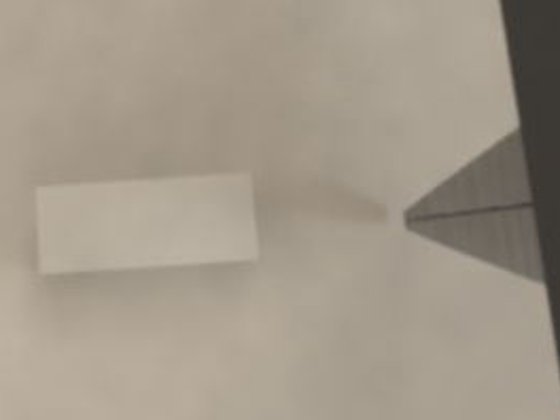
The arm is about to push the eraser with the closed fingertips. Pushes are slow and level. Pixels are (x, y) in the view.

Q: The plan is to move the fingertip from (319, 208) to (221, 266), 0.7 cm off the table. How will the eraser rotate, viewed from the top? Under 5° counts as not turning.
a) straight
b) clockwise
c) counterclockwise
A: b
